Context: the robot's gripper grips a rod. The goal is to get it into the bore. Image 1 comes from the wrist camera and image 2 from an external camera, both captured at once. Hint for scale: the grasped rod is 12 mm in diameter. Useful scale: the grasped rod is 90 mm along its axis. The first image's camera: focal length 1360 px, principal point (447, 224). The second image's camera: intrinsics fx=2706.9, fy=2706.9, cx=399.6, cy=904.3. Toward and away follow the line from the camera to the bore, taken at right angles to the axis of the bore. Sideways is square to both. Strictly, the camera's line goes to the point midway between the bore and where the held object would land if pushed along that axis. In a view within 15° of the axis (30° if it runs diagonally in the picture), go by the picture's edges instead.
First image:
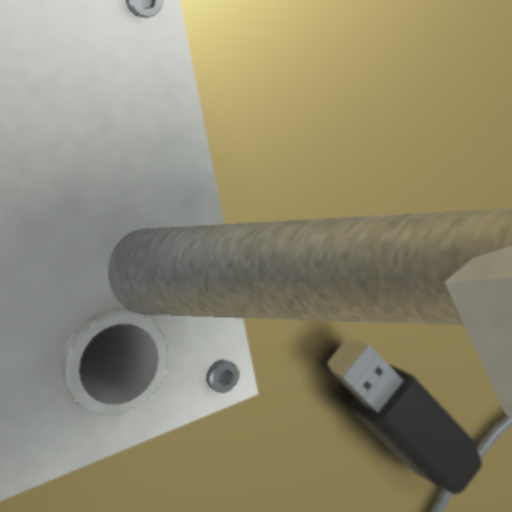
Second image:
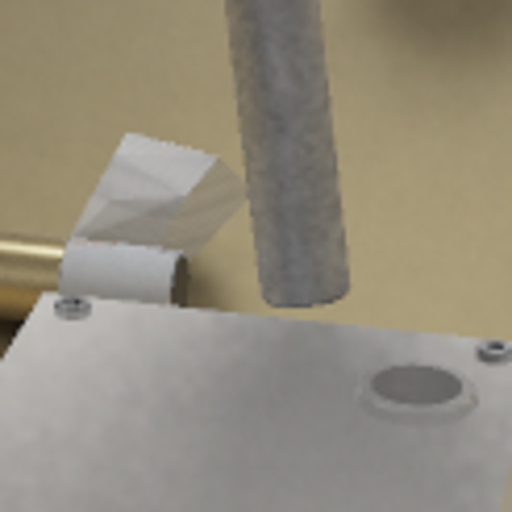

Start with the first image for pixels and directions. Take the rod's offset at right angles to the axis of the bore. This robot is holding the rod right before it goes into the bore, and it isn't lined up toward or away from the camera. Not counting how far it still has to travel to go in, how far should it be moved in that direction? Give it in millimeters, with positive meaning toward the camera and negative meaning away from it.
-9 mm
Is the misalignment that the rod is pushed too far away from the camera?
No
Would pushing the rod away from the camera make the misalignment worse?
No
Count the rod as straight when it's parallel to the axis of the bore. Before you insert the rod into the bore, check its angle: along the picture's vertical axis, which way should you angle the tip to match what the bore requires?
Up
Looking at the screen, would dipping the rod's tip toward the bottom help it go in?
No
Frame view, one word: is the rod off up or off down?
up
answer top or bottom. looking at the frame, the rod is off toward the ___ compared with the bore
top
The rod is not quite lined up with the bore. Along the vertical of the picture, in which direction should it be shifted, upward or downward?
Downward
